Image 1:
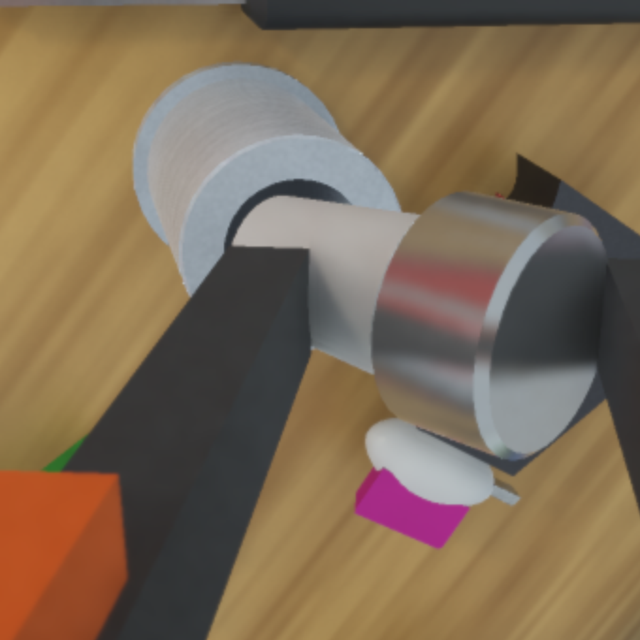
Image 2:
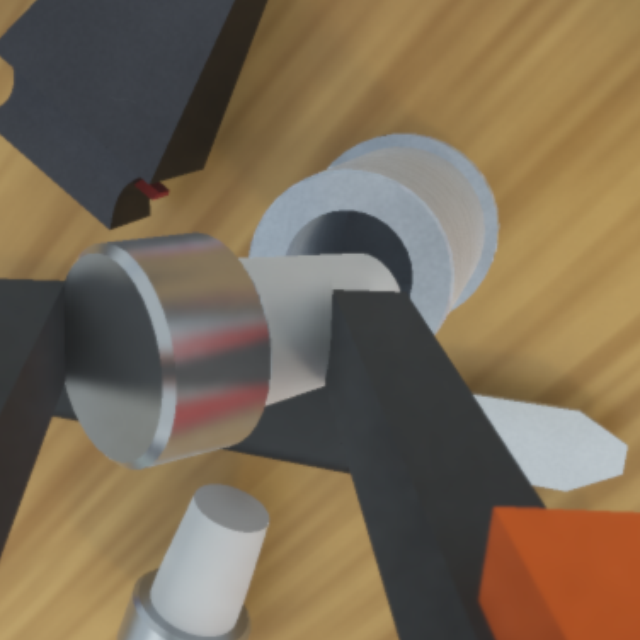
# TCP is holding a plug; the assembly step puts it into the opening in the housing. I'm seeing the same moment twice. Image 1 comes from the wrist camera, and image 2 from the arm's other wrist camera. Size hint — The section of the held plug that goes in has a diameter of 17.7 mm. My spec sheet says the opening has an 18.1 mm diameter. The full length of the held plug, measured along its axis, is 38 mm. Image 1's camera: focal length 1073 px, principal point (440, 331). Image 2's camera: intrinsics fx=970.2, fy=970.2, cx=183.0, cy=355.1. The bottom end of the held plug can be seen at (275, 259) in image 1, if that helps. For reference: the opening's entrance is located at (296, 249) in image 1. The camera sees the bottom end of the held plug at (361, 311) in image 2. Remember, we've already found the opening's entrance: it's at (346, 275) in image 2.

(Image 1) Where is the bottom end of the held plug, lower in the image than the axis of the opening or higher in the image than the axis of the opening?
higher
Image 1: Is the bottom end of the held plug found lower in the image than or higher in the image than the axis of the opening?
higher
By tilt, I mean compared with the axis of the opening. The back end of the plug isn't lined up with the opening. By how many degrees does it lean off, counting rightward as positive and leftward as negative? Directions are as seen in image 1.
+34°
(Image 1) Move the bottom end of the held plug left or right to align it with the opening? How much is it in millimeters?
right, 4.3 mm
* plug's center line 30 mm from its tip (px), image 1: (490, 322)
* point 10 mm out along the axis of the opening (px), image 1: (315, 276)
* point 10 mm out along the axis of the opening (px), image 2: (328, 291)
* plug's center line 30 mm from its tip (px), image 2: (164, 348)
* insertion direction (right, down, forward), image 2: [0.38, -0.27, 0.88]
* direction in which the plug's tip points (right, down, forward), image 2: [0.83, -0.16, 0.53]
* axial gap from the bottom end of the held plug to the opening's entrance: 9.3 mm
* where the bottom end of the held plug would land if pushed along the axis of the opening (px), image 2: (376, 295)
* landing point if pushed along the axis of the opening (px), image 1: (260, 234)
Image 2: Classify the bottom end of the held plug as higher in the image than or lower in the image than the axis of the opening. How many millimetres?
lower, 2.4 mm
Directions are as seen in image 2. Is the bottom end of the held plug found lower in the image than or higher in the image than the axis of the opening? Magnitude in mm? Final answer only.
lower, 2.4 mm
